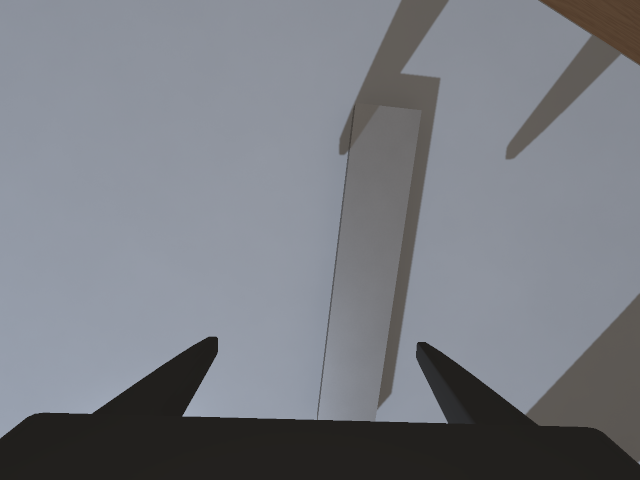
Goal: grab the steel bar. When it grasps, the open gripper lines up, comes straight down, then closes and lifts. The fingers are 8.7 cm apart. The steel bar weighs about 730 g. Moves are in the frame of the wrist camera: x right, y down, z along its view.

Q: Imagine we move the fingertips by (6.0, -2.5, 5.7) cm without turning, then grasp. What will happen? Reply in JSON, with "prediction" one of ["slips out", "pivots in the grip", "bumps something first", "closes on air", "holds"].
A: {"prediction": "bumps something first"}

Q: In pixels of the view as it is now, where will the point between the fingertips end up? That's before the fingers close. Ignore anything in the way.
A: (416, 275)

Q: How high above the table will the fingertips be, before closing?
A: 0.3 cm

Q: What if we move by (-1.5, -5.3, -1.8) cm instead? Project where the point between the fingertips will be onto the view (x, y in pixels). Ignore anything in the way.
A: (278, 223)

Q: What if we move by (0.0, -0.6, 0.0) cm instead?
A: (317, 333)

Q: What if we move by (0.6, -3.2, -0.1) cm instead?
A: (331, 273)

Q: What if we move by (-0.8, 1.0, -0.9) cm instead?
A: (298, 379)

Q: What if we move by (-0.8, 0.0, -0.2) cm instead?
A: (298, 348)

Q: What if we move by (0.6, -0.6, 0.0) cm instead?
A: (331, 333)
